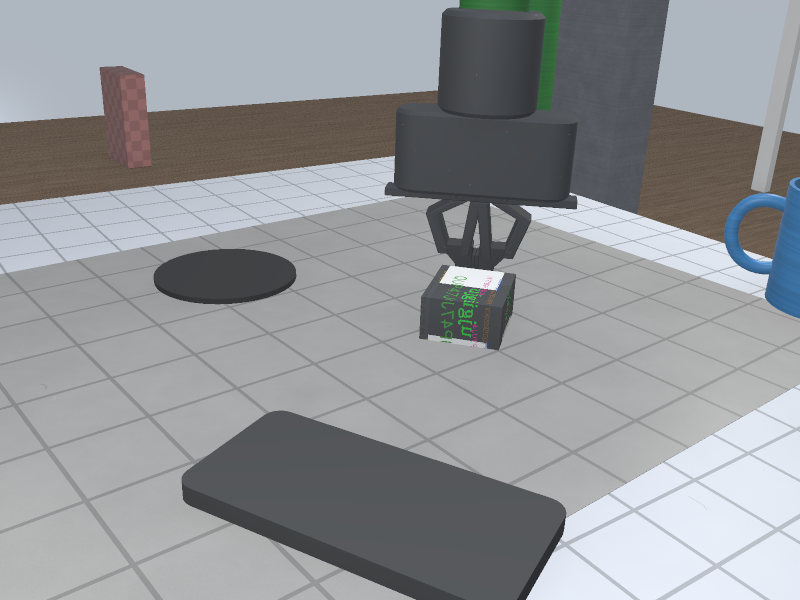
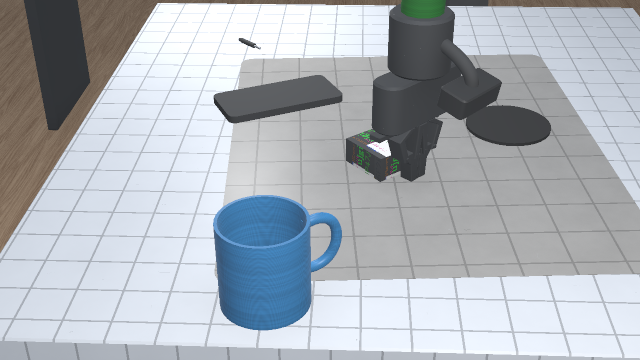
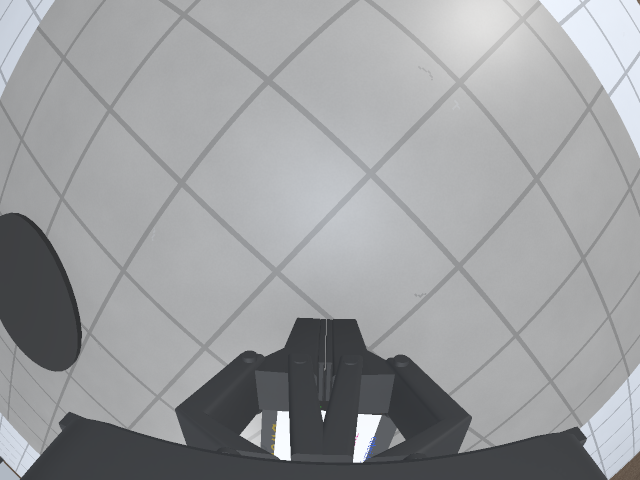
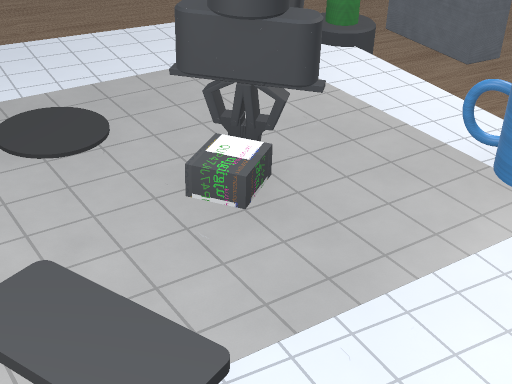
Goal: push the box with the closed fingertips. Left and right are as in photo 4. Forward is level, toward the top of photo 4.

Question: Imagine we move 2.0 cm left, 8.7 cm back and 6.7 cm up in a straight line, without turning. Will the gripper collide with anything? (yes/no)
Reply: yes
